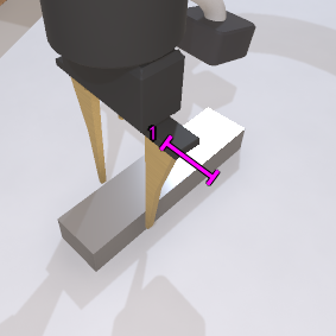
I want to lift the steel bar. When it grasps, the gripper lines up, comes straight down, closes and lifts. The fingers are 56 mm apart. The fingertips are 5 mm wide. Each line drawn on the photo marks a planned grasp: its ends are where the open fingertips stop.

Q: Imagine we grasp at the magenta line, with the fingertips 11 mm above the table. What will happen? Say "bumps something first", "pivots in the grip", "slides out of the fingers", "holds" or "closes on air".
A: pivots in the grip
